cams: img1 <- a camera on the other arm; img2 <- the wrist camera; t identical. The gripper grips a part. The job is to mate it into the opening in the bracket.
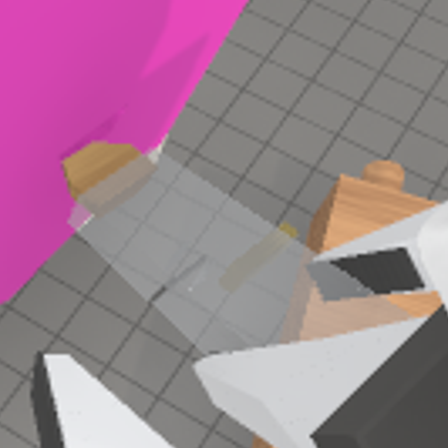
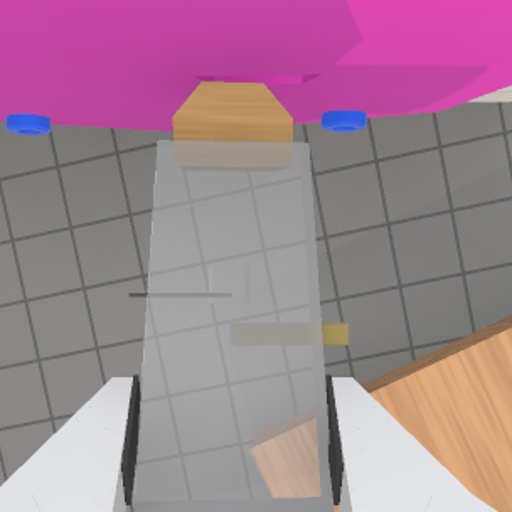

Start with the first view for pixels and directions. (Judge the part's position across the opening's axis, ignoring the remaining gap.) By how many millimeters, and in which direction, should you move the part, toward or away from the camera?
1 mm away from the camera
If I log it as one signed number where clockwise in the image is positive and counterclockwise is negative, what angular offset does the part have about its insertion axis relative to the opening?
11.2°
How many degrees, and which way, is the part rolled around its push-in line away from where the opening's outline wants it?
11.2° clockwise.
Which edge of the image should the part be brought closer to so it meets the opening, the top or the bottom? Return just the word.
top
